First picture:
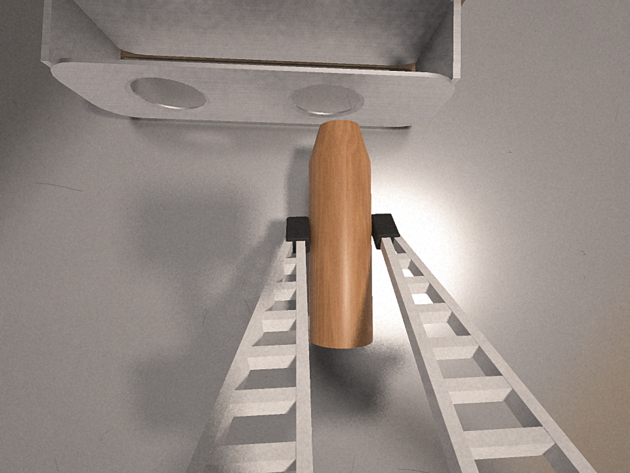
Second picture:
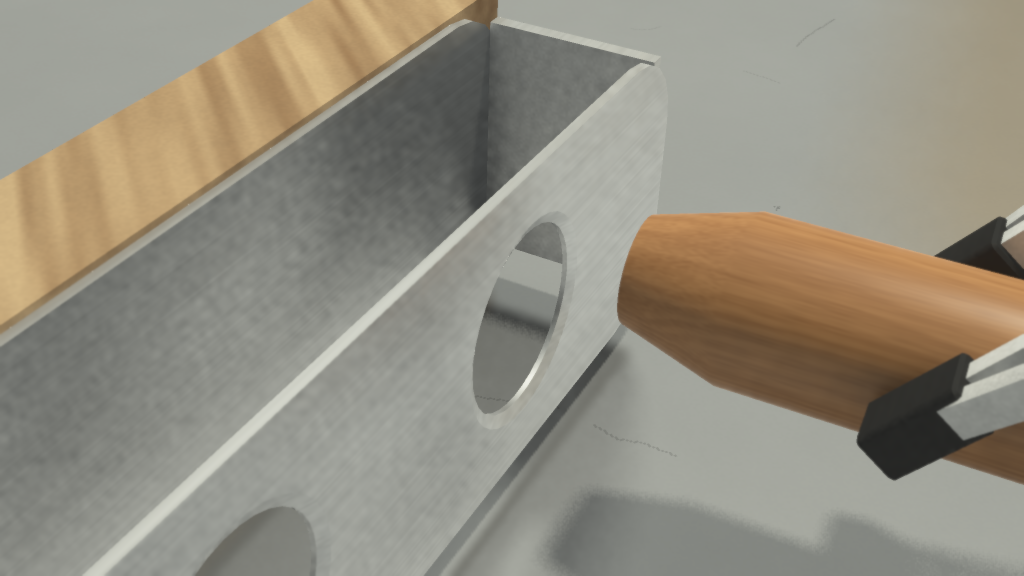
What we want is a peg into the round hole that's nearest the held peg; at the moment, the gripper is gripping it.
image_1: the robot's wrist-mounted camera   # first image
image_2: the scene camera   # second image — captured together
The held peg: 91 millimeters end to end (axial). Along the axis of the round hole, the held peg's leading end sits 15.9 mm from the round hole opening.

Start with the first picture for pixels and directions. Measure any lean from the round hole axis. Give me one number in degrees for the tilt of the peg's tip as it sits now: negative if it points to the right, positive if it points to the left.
+2°

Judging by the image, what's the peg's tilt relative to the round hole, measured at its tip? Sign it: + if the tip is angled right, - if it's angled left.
-2°

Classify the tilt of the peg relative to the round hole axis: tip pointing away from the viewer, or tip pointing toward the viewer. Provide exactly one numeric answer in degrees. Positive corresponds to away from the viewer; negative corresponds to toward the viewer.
0

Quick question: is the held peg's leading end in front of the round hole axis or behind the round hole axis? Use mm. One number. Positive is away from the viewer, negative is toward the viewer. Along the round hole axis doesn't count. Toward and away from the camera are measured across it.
-11.8

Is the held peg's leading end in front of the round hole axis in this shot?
yes
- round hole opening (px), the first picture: [325, 102]
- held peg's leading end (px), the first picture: [339, 127]
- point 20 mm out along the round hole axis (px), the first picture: [324, 144]
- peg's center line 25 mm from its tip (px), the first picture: [339, 184]
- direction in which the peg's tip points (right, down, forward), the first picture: [-0.01, -1.00, 0.04]
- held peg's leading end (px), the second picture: [639, 269]
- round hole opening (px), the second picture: [527, 321]
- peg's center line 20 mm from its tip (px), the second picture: [765, 306]
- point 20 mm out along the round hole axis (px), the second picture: [642, 360]
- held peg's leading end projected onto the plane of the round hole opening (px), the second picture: [546, 240]
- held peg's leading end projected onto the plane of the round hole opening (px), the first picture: [339, 91]

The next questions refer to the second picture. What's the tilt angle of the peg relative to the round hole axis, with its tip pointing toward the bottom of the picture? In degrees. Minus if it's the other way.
1

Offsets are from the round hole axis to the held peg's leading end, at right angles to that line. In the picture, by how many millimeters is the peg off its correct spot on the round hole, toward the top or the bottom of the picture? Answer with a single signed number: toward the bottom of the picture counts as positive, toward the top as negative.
-13.0 mm

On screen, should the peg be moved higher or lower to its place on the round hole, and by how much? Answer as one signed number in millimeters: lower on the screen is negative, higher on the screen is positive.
-13.0 mm
